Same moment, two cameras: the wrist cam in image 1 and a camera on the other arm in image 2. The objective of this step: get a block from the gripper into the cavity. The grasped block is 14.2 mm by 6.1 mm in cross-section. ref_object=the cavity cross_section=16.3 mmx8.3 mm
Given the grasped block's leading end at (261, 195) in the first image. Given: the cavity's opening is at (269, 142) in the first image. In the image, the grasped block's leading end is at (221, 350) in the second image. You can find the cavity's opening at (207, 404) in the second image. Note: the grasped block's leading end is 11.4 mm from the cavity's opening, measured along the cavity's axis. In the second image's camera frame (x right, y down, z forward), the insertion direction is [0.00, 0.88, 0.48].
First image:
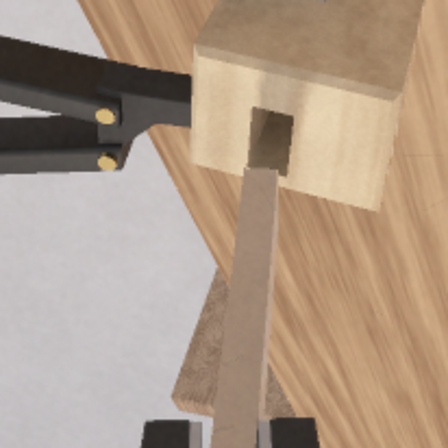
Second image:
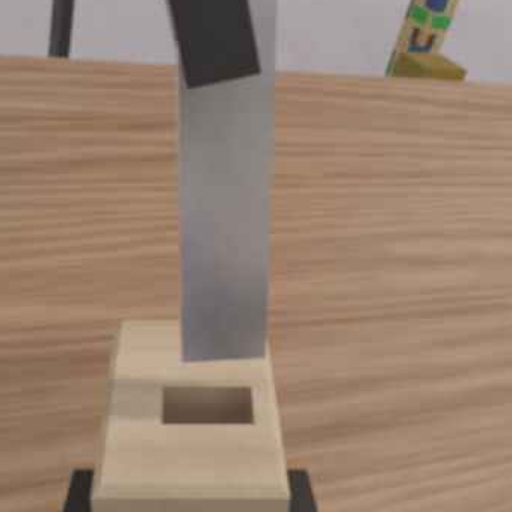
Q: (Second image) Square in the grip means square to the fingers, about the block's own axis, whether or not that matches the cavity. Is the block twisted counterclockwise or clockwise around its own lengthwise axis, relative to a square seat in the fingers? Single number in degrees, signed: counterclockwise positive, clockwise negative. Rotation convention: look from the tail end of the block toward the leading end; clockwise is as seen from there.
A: 2
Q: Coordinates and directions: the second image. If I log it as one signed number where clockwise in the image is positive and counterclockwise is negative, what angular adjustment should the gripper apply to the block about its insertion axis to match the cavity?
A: 5°
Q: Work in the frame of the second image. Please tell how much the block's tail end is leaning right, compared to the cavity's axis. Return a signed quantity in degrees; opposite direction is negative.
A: -1
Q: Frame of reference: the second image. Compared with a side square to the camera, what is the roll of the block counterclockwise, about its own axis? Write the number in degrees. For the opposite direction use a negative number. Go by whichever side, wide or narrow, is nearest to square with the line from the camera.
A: 8
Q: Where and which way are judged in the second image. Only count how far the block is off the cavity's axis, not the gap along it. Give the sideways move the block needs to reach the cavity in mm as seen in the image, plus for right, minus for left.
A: -2.3 mm
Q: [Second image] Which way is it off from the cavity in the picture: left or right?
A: Right
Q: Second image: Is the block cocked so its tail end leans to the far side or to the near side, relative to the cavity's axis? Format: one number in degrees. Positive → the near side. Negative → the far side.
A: -12
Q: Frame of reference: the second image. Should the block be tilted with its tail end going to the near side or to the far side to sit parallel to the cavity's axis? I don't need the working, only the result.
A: Near side
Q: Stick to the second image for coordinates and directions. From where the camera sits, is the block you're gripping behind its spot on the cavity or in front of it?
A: Behind
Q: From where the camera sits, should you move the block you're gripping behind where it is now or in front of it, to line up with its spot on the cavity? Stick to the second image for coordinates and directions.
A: In front
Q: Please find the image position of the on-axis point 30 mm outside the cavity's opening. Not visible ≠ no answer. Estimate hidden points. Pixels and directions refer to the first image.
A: (222, 262)
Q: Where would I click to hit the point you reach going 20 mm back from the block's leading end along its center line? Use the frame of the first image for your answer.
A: (252, 285)
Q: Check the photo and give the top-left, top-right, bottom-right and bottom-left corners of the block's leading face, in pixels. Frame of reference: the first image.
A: (244, 166), (277, 168), (278, 222), (246, 221)
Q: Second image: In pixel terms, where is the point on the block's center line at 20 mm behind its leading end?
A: (222, 244)
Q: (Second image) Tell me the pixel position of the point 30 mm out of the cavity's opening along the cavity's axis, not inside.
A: (209, 271)
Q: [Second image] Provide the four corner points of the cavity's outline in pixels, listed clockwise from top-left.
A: (162, 386), (251, 386), (255, 424), (160, 424)
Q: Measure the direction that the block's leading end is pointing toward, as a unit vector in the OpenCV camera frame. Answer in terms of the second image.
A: [0.01, 0.96, 0.29]
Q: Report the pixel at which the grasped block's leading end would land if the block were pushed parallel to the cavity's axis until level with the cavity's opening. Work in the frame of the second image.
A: (220, 397)
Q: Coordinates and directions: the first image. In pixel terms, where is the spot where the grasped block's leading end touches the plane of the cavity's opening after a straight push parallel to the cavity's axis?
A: (277, 153)
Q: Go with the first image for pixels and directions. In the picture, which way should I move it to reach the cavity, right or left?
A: left
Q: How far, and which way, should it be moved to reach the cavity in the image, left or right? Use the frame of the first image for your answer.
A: 2.1 mm left
